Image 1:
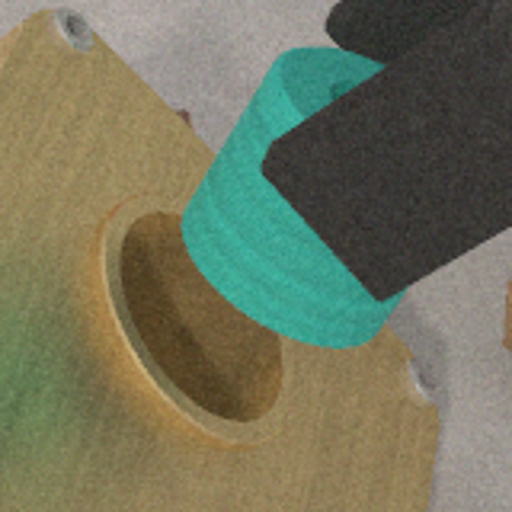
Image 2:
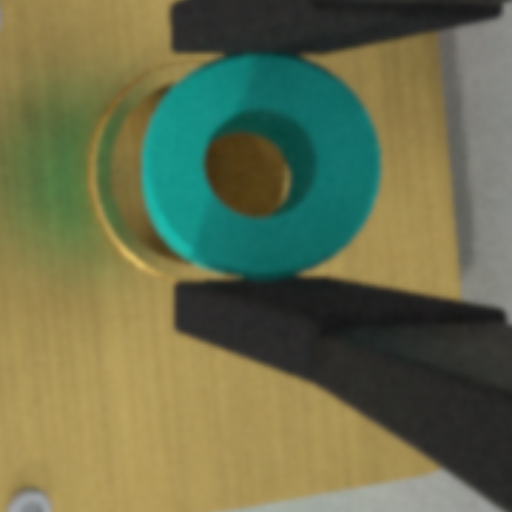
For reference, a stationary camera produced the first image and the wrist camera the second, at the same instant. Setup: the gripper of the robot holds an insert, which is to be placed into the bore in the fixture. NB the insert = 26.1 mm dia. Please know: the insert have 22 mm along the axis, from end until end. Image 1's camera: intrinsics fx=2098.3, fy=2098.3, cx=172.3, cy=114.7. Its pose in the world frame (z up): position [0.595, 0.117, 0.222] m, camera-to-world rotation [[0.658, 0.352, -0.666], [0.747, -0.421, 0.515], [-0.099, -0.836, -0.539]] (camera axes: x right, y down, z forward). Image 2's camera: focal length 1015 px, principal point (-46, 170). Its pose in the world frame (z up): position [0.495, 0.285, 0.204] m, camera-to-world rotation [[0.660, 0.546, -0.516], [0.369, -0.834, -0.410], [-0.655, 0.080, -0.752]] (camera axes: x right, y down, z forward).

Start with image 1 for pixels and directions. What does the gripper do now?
Tilt the insert's tail end 22 deg toward the bottom of the picture and 3 deg further from the camera, pivoting on its leading end. Shift the insert 0.0009 m further from the camera. Then guide it straight in.
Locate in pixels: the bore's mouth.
(203, 314)
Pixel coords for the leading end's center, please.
(283, 266)
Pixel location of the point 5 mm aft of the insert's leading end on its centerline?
(304, 234)
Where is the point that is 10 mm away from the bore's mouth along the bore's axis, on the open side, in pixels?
(265, 276)
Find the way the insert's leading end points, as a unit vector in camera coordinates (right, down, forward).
[-0.44, 0.76, 0.48]
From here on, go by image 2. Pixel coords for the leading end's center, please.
(240, 178)
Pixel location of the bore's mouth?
(199, 171)
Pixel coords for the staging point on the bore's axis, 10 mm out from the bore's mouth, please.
(231, 171)
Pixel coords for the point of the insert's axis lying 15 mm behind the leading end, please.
(252, 168)
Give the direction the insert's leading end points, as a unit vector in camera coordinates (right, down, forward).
[0.18, 0.08, 0.98]
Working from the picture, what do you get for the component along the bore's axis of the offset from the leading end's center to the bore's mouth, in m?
0.0132
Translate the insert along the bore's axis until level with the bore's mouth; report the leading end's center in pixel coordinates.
(198, 177)
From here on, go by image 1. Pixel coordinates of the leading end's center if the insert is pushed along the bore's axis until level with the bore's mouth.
(200, 317)
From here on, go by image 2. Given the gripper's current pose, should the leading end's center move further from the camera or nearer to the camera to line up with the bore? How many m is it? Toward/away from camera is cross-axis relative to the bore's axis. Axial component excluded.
0.0002 m further
